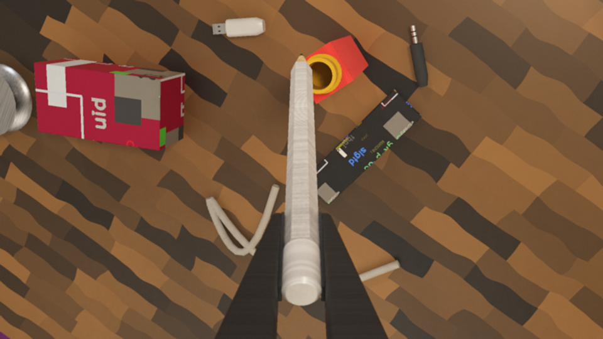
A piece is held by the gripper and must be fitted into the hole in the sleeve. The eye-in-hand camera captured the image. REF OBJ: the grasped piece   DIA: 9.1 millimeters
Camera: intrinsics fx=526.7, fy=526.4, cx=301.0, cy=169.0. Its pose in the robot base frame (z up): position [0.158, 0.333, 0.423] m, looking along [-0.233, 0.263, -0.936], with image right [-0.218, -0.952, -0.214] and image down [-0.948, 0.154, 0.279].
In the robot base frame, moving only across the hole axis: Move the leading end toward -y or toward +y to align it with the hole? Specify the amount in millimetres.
3 mm -y
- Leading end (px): (301, 54)

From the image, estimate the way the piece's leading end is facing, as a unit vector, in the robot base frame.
[0.32, 0.14, -0.94]

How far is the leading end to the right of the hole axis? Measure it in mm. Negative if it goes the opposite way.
-5

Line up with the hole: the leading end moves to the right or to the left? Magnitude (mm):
5 mm right

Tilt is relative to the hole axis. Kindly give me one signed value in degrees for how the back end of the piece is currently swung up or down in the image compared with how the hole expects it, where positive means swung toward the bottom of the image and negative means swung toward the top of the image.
+21°

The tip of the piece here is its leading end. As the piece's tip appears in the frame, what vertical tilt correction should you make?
Tip tilted down
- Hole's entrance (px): (318, 75)
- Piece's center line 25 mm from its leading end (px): (301, 75)
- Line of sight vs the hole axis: 5 deg

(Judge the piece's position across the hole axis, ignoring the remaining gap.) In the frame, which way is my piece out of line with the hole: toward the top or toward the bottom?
top

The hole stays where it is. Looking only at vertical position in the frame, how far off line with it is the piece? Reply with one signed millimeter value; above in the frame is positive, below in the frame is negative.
+11 mm

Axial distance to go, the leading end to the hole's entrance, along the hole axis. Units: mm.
Hard to tell when looking along the axis: roughly 36 to 66 mm. A side view would settle it.

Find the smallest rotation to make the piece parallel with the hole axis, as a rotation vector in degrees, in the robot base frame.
[-1, 21, 3]
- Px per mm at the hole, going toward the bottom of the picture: 1.9

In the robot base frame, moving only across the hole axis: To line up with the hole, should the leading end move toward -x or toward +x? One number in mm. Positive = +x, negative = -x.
-12
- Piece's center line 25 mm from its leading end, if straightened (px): (295, 54)

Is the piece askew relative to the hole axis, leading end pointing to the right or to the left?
Left

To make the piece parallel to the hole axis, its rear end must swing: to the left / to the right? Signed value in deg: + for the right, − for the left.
-5
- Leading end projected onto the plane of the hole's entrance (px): (309, 54)
